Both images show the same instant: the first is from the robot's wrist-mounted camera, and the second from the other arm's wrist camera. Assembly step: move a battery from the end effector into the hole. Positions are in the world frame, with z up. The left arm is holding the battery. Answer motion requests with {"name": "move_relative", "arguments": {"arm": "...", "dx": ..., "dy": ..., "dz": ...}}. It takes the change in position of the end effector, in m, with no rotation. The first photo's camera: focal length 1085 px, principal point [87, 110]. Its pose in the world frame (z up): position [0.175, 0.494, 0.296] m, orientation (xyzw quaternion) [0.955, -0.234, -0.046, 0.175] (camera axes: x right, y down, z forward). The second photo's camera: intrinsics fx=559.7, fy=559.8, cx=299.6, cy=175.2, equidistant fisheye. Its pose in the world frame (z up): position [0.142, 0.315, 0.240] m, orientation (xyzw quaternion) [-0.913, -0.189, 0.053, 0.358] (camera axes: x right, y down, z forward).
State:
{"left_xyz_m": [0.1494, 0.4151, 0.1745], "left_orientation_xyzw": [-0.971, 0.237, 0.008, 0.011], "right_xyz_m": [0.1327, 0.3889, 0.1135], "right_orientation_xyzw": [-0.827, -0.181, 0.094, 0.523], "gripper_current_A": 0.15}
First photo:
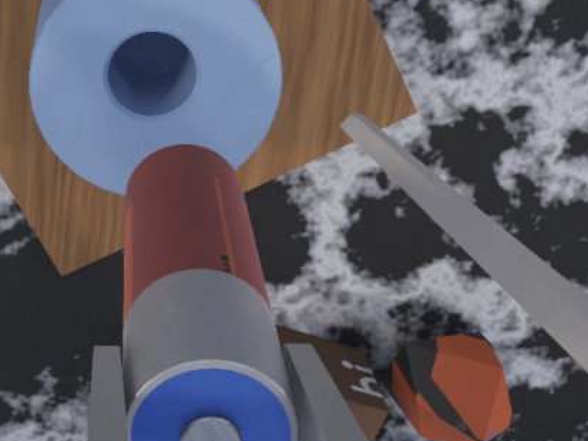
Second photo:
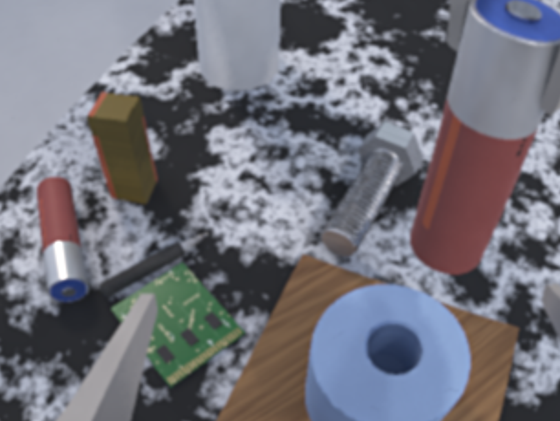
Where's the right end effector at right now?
[0.1327, 0.3889, 0.1135]
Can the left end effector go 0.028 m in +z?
{"name": "move_relative", "arguments": {"arm": "left", "dx": 0.0000, "dy": 0.0000, "dz": 0.0280}}
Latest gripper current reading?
0.15 A
